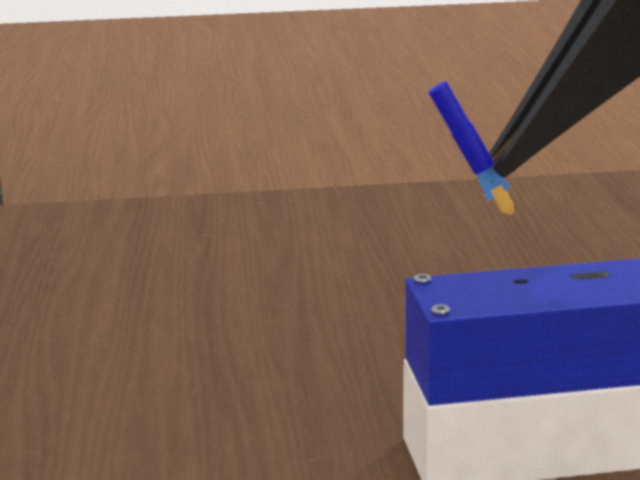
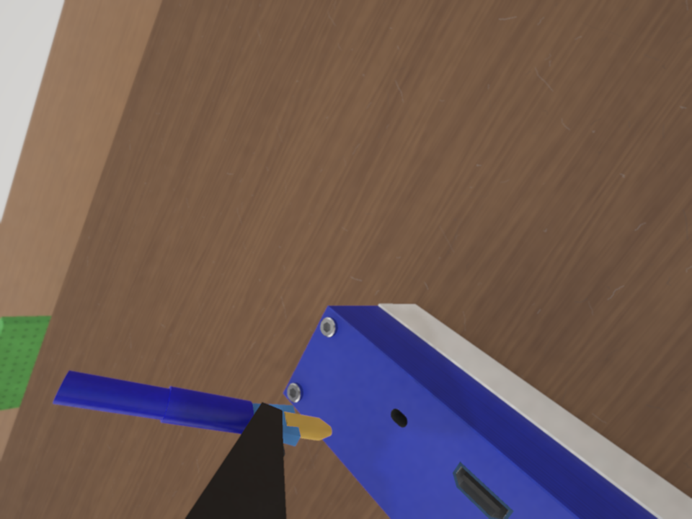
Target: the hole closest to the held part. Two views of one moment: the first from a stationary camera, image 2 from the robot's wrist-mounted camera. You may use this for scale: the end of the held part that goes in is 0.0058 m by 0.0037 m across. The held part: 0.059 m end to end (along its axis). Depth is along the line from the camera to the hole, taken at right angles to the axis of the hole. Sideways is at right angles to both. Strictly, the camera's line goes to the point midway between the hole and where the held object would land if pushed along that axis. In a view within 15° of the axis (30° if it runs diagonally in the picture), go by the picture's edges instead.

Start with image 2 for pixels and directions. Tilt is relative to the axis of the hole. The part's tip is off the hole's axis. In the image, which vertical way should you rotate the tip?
Up
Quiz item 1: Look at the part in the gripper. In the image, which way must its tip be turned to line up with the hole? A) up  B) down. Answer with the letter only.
A
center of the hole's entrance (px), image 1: [520, 281]
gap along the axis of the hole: 28.5 mm
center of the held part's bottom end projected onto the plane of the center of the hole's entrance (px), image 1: [508, 282]
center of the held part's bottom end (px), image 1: [510, 213]
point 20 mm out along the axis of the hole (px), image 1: [522, 233]
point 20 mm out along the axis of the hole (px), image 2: [362, 436]
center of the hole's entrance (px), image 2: [398, 417]
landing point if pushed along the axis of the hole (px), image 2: [386, 406]
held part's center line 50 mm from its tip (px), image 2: [111, 394]
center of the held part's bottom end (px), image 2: [330, 430]
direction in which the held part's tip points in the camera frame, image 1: [0.51, 0.77, 0.38]
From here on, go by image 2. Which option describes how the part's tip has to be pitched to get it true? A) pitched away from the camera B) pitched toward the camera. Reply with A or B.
A
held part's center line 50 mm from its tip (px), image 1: [448, 106]
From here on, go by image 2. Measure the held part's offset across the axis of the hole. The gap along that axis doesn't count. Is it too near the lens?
No
